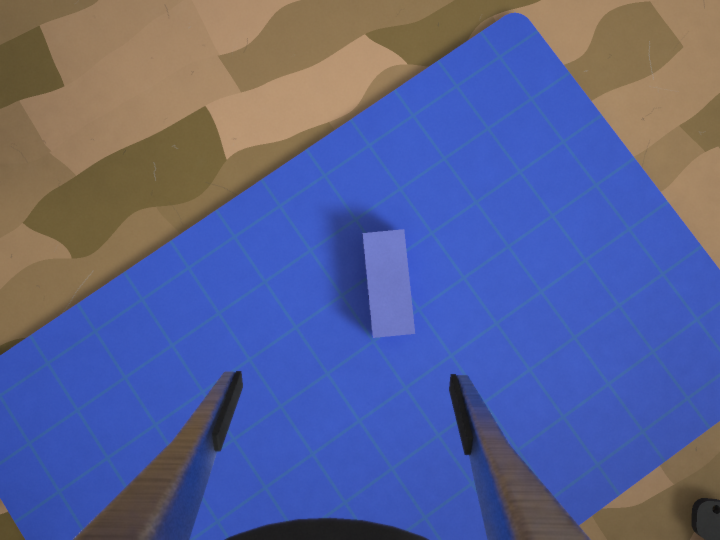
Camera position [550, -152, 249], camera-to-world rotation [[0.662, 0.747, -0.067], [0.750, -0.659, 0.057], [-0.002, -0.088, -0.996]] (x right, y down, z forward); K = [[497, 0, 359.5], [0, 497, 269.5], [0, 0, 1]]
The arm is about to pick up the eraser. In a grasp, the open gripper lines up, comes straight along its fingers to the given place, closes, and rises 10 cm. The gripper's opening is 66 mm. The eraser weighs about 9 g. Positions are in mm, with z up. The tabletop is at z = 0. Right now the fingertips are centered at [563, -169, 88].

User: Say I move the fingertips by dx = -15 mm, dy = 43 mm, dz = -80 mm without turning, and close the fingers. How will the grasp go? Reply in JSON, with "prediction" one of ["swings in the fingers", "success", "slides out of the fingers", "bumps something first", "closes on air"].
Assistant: {"prediction": "success"}

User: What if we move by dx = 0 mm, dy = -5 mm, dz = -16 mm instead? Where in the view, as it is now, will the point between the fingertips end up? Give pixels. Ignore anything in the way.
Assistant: [336, 384]

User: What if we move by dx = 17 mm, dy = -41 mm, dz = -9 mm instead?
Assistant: [287, 498]

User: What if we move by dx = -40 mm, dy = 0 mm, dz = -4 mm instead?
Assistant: [266, 285]
